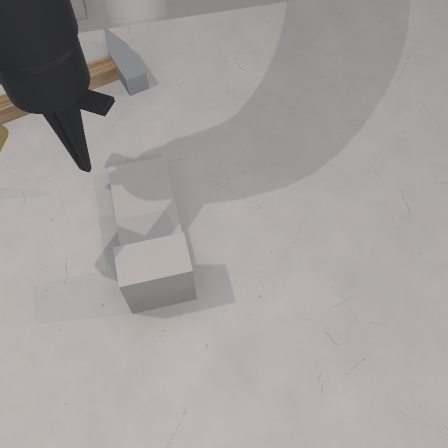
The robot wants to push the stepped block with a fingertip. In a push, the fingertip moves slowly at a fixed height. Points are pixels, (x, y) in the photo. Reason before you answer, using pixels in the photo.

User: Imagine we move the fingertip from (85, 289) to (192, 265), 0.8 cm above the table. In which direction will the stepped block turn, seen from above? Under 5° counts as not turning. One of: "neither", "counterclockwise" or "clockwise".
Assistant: Center of mass: (152, 247)
Looking along the push, its line passes 2.1 cm right of the center of mass.
Pushing on the right turns it counterclockwise.
Answer: counterclockwise
